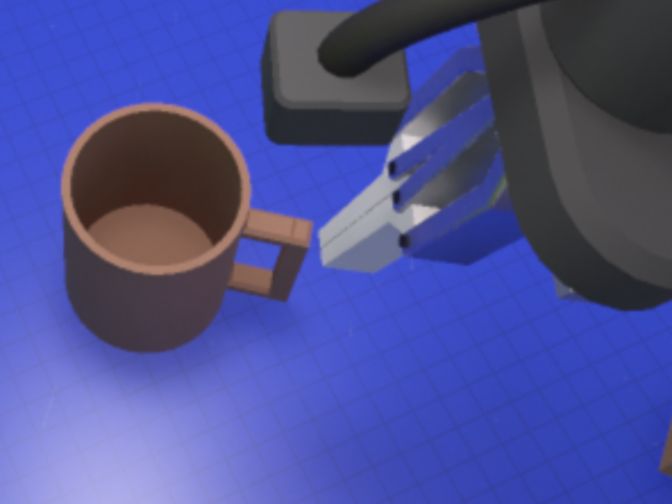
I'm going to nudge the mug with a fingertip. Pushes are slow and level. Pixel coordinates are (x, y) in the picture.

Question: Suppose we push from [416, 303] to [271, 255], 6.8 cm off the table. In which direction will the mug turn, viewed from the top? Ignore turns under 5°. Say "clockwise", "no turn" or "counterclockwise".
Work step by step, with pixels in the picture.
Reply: In the picture, it goes mostly left.
The center of mass is at [163, 242]. Projected to the push's height, it's at [166, 219].
The push's line passes through the center of mass.
Pushing left, through the center of mass, slides it with almost no turn.
Answer: no turn
